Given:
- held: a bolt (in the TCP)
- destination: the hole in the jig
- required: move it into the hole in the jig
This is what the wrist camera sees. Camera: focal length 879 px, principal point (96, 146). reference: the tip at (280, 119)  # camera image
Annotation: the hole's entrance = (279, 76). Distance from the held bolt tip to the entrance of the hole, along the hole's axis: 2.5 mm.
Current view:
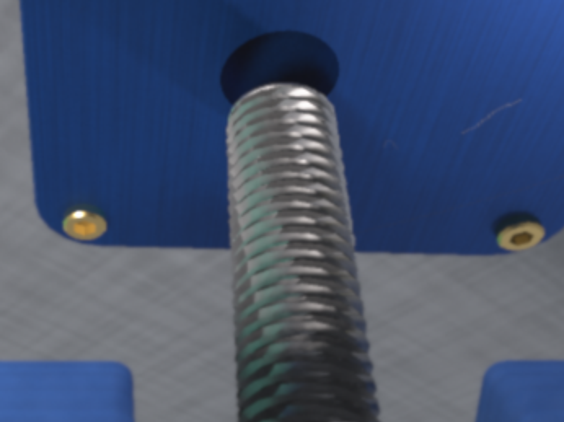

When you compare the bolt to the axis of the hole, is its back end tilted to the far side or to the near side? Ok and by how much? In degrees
near side, 1°

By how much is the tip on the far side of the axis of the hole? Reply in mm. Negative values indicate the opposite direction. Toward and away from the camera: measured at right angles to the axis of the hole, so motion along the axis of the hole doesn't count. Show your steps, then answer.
Tip at (280, 119), hole at (279, 76)
Gap along the axis ≈ 2.5 mm
Pushed straight in, it lands at (277, 101)
Its miss has a component of 23.9 px to the far side
Scale that way ≈ 7.77 px/mm
Offset = 23.9 / 7.77 = 3.1 mm
So: +3.1

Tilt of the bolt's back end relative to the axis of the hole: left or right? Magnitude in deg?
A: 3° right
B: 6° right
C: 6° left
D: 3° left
D
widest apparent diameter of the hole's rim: 120 px
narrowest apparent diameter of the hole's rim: 86 px
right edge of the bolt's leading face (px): (333, 112)
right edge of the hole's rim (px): (339, 65)
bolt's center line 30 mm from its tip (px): (308, 420)
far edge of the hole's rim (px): (285, 117)
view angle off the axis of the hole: 43°
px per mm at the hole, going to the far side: 8.0
